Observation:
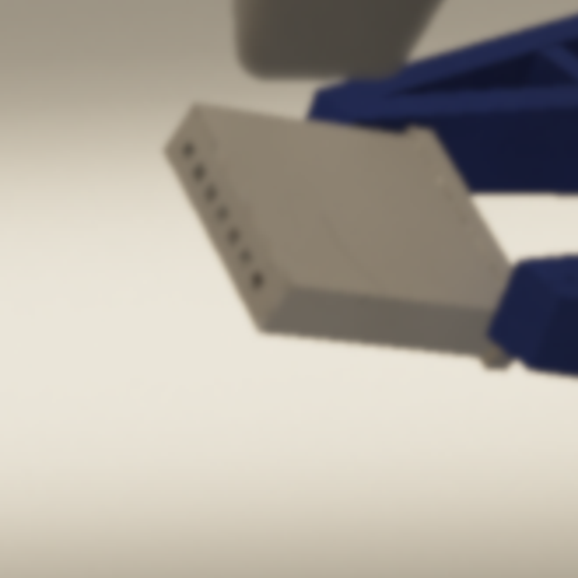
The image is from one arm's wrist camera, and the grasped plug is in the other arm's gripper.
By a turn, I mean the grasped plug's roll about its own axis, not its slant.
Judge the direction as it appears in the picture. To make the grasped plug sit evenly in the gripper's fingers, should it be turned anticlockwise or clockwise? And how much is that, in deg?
Anticlockwise, 14°
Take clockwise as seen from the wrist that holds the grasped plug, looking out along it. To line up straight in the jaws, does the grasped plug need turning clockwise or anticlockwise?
Clockwise
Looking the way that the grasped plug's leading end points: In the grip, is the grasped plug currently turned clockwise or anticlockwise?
Anticlockwise
